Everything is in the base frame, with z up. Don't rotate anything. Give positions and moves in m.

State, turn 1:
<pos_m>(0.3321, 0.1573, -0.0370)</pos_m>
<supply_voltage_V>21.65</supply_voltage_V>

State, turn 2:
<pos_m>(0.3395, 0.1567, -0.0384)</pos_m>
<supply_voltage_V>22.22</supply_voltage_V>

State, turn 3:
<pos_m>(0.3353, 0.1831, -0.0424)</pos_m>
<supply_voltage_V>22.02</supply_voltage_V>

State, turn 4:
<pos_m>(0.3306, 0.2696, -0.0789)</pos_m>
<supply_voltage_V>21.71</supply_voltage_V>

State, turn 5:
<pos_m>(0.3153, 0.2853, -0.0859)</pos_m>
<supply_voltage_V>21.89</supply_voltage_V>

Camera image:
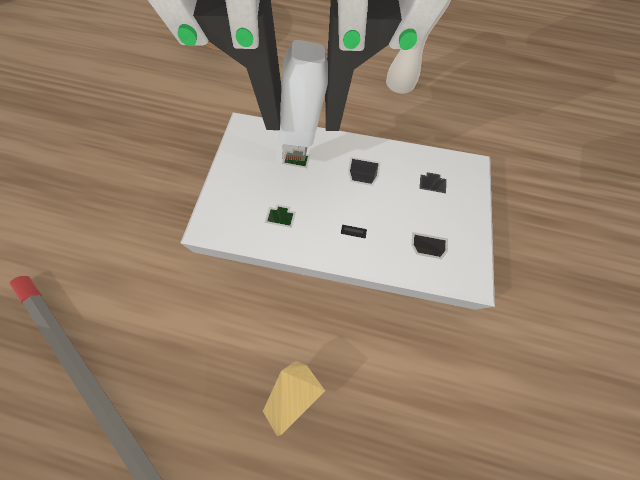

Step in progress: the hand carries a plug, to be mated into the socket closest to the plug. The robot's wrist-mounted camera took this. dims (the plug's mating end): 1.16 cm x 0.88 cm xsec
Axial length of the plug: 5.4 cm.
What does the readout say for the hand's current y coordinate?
0.2853 m
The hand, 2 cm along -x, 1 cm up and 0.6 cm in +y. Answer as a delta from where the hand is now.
(-0.0200, 0.0060, 0.0100)
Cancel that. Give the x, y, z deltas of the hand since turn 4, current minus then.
(-0.0153, 0.0157, -0.0070)
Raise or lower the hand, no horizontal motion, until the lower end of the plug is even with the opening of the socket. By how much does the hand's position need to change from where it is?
(0.0000, 0.0000, -0.0093)
